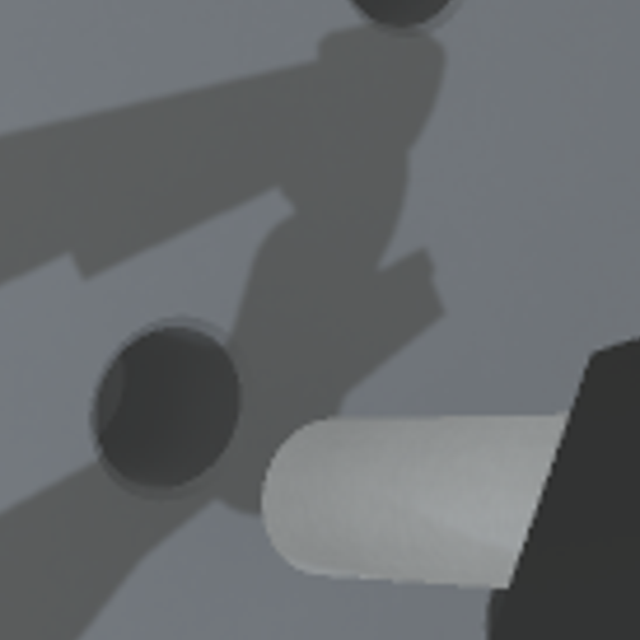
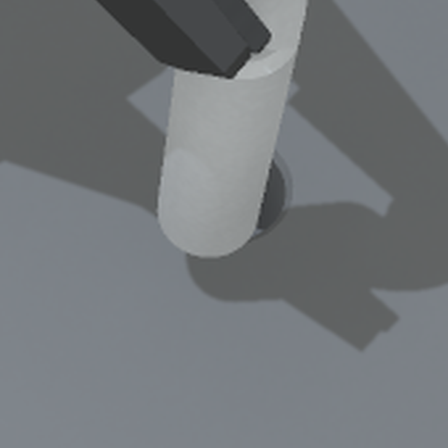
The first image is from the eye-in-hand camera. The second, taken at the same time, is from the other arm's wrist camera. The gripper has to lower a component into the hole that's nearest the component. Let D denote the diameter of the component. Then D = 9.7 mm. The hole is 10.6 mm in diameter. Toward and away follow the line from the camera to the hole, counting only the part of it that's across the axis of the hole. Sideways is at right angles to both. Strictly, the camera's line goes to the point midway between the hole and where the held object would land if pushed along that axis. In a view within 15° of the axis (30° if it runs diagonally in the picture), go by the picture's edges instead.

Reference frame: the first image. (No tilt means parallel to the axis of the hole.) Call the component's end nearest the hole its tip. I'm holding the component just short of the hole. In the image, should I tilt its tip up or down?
Up
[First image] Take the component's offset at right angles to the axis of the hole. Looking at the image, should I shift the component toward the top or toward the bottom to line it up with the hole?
Shift it toward the top of the image.
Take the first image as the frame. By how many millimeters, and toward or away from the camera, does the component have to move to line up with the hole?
7.1 mm toward the camera.
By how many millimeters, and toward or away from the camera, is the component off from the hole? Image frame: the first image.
7.1 mm away from the camera.
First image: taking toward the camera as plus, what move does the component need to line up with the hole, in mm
+7.1 mm
